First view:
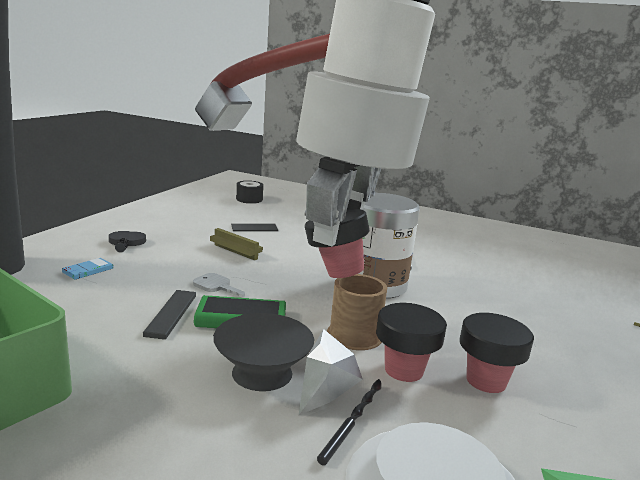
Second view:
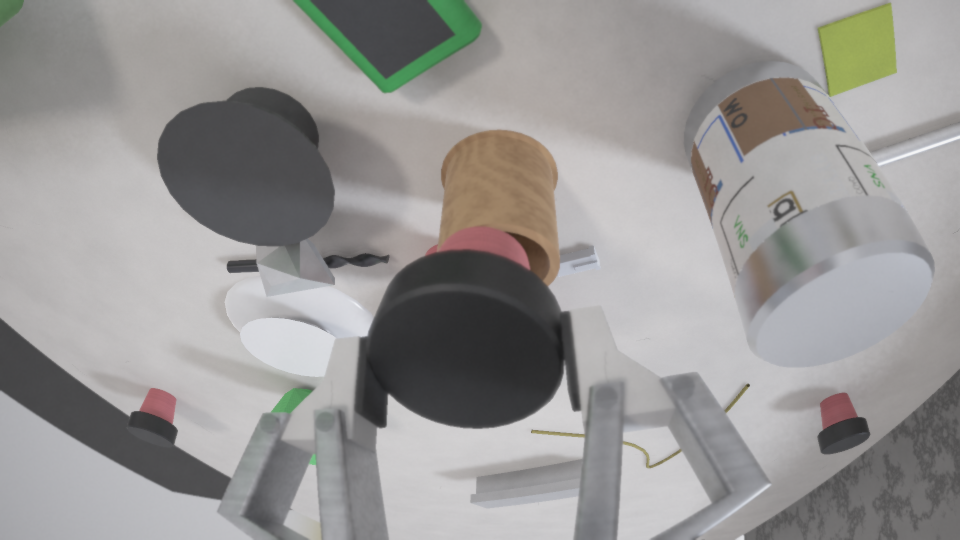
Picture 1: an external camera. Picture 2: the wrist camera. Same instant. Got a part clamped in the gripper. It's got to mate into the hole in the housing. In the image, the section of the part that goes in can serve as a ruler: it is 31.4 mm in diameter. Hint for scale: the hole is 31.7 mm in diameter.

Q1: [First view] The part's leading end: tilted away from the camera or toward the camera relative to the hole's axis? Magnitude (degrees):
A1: 4° toward

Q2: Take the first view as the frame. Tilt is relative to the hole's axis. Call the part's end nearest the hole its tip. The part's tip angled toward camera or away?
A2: toward

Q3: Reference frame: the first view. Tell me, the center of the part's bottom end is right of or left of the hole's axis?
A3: Left

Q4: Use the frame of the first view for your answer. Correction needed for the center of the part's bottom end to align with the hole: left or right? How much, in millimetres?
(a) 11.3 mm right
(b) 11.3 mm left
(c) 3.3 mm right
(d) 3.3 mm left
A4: a

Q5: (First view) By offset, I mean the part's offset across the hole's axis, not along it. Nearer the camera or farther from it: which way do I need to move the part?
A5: Nearer the camera.
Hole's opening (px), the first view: [360, 284]
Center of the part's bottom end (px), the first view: [346, 271]
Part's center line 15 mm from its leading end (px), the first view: [342, 251]
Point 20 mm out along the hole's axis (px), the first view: [364, 259]
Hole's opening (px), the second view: [498, 266]
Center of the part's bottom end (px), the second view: [482, 266]
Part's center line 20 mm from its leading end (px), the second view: [473, 311]
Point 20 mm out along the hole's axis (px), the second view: [497, 321]
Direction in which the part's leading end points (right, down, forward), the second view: [0.11, -0.56, 0.82]
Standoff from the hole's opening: 8.6 mm
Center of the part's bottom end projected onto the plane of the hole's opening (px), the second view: [483, 243]
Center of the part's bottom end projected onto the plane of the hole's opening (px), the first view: [345, 282]
